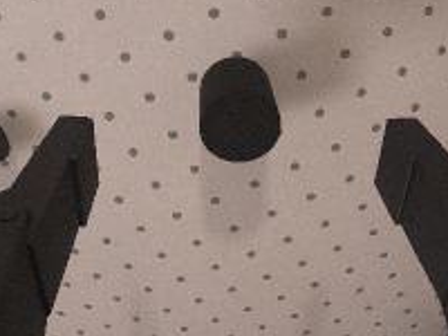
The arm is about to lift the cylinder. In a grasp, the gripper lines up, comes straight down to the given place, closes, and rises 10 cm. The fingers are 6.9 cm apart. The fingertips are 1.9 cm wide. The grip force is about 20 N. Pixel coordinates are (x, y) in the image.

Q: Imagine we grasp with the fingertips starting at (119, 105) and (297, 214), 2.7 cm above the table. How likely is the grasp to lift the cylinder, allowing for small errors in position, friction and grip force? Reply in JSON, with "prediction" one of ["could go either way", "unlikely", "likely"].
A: {"prediction": "unlikely"}
